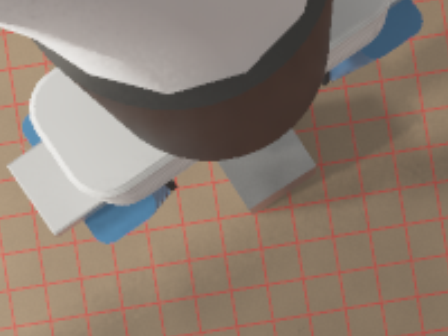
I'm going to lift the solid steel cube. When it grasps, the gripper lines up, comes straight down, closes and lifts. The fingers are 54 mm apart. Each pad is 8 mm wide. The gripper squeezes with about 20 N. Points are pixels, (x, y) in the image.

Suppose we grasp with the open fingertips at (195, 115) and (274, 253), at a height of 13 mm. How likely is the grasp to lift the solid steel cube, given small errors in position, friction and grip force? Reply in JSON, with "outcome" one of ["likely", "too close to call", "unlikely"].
{"outcome": "too close to call"}
